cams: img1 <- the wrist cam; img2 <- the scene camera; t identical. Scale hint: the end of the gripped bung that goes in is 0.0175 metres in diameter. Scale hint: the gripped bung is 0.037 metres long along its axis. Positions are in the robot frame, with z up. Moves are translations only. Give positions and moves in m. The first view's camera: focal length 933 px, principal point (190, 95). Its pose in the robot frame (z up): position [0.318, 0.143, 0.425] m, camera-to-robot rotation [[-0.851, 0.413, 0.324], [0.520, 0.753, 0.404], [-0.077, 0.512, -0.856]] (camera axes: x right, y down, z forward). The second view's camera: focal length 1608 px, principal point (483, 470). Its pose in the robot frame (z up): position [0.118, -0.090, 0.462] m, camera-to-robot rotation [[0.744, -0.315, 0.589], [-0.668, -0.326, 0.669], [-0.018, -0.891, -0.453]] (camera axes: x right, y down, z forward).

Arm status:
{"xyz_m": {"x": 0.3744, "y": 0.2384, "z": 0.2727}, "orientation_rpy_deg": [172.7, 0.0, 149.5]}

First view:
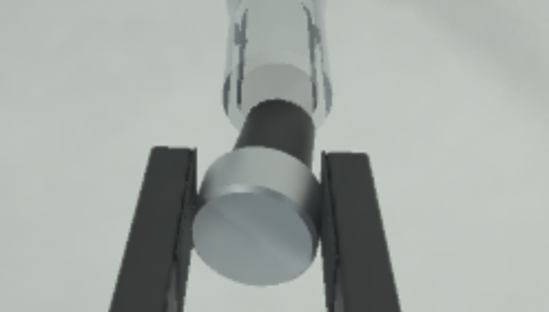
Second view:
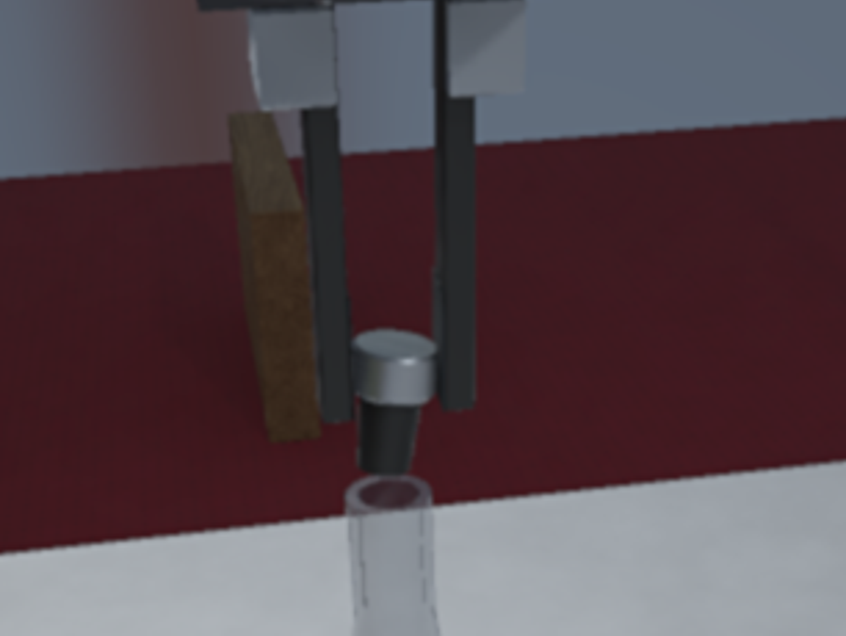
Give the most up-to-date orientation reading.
[172.7, 0.0, 149.5]
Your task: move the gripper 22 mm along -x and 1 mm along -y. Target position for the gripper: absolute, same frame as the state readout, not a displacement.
{"x": 0.3524, "y": 0.2374, "z": 0.2727}
